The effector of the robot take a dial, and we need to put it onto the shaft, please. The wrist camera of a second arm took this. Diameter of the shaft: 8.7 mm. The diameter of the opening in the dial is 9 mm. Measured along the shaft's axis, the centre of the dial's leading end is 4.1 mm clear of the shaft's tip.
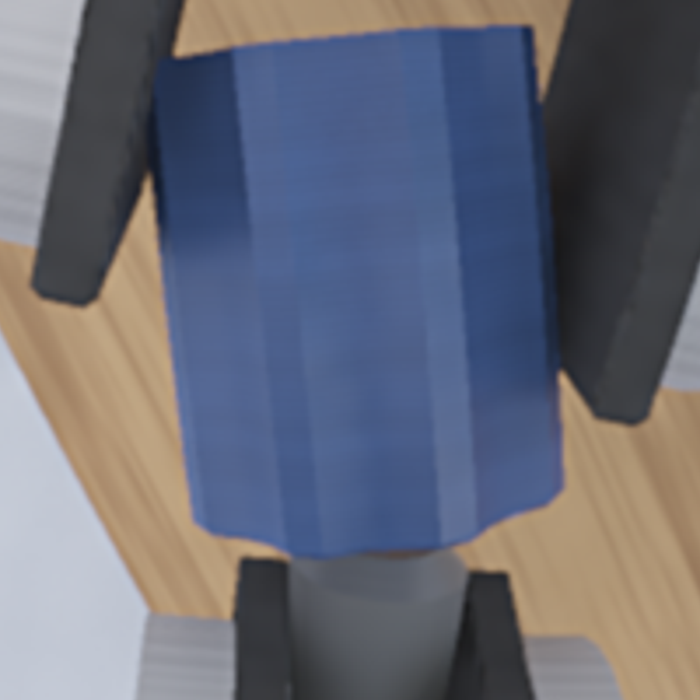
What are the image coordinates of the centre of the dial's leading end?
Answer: [376, 486]

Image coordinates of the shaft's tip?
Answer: [383, 532]

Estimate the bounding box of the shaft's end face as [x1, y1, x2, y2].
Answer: [324, 507, 442, 559]

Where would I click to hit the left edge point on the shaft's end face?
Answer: [324, 524]

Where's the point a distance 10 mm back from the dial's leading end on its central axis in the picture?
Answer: [356, 259]

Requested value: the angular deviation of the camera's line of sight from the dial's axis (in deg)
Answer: 70.7

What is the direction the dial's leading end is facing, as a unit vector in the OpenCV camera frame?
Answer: [0.10, 0.98, 0.15]

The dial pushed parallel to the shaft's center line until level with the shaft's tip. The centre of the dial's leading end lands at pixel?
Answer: [365, 569]

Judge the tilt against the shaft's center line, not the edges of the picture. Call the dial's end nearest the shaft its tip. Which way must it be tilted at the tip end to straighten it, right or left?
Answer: left

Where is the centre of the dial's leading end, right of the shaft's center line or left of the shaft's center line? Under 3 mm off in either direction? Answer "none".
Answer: none

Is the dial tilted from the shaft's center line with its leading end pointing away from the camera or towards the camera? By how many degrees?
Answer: 2.7 degrees towards

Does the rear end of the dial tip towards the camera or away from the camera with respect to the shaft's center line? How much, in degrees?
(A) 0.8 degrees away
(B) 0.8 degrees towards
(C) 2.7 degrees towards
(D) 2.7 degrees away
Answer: D

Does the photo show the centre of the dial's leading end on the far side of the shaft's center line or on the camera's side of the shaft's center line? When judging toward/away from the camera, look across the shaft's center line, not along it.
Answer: camera's side

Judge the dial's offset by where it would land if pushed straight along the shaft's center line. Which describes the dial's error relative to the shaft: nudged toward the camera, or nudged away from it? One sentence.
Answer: It's nudged toward the camera.
